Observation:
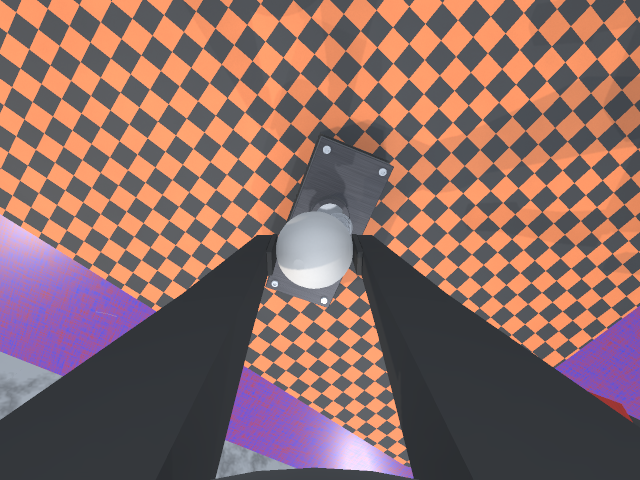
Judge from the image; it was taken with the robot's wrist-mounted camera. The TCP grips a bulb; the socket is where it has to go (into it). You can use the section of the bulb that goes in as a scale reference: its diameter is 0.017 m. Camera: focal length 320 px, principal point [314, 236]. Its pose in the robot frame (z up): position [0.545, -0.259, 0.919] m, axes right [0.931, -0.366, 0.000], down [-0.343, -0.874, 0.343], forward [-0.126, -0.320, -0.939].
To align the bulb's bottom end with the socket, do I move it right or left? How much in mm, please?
left, 4.4 mm
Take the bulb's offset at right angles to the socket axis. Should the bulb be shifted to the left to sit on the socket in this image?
Yes
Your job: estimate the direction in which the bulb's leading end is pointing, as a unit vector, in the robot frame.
[0.34, -0.13, -0.93]
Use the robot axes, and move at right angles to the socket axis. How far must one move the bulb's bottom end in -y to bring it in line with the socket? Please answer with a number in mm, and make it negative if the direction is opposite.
-1.4
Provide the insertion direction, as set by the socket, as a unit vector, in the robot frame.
[0.00, 0.00, -1.00]
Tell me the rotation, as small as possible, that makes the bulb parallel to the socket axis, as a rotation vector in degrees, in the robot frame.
[8, 20, 0]
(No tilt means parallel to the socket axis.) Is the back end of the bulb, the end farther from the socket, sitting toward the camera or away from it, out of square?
Toward the camera
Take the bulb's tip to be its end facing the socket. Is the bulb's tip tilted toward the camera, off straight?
No.
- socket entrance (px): [329, 218]
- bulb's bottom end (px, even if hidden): [338, 226]
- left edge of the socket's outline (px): [315, 220]
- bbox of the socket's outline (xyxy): [315, 203, 344, 232]
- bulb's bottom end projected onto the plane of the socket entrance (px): [337, 217]
